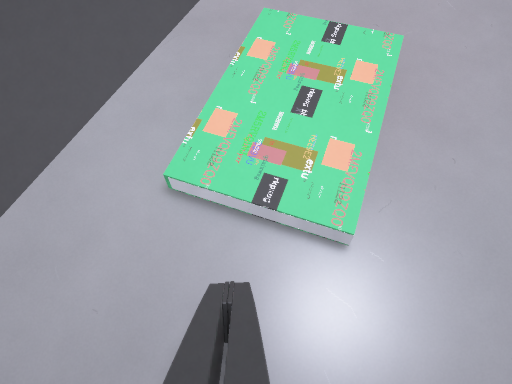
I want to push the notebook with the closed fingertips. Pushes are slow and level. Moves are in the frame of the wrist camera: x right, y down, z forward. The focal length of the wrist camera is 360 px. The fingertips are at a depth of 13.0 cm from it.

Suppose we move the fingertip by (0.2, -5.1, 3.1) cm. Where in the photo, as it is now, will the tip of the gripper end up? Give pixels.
(240, 165)

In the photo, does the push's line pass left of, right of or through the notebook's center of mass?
Left of it

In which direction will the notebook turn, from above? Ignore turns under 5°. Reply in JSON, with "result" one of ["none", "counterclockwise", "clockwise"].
{"result": "clockwise"}

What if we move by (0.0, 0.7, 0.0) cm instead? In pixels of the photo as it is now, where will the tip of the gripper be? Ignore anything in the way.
(231, 318)

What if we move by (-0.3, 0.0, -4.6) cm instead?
(205, 357)
